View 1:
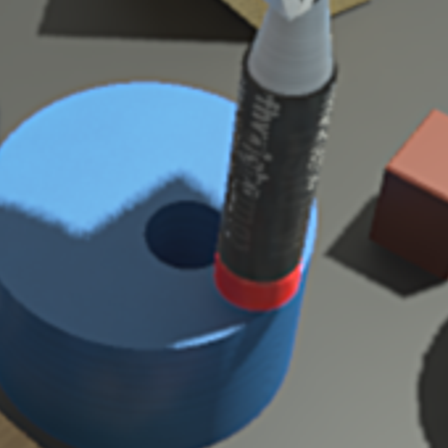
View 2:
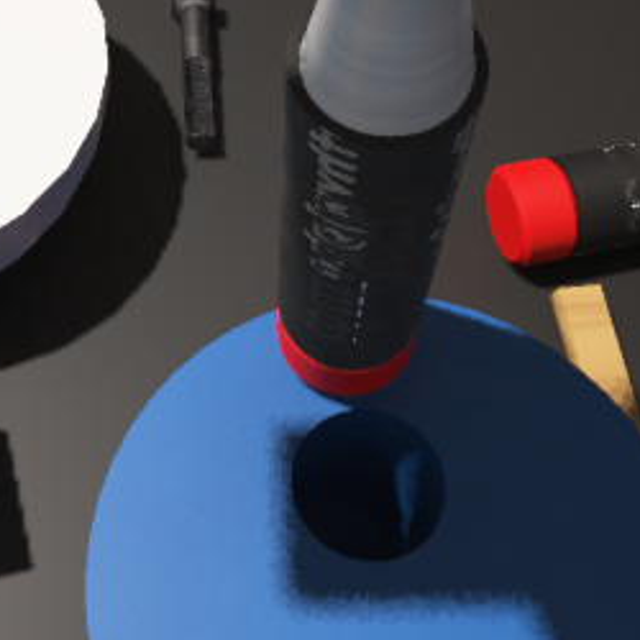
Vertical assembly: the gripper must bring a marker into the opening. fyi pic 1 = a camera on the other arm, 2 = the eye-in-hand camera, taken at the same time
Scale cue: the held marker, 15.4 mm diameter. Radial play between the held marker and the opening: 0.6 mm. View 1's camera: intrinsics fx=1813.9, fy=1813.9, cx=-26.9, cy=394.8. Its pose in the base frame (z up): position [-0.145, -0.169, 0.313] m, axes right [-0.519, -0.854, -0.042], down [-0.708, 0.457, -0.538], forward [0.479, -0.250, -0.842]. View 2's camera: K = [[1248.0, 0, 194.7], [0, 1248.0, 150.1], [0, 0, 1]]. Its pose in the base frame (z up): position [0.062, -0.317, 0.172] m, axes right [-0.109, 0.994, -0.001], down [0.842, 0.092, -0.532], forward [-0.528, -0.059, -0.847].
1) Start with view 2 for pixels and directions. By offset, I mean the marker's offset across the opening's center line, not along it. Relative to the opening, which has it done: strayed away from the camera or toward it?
away
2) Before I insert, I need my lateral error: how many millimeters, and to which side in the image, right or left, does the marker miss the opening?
7.1 mm, left
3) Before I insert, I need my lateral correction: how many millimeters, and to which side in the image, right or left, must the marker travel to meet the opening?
7.1 mm, right
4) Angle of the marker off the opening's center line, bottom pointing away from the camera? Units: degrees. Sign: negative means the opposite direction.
2.5
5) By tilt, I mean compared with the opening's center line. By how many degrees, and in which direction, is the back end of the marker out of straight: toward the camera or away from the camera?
2.5°, toward the camera
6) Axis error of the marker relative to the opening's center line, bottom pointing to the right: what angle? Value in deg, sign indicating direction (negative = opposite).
1.8
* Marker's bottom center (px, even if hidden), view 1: (255, 280)
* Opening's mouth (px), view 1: (188, 234)
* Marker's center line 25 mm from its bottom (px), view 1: (270, 189)
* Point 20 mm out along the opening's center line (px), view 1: (194, 166)
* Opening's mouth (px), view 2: (368, 483)
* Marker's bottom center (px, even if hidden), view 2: (344, 333)
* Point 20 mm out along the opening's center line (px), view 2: (393, 417)
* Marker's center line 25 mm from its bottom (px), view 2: (359, 234)
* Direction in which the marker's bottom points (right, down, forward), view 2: [0.05, 0.50, 0.86]
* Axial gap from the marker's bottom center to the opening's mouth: 1.6 mm
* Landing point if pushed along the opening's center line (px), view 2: (343, 339)
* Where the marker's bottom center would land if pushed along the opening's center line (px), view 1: (254, 285)
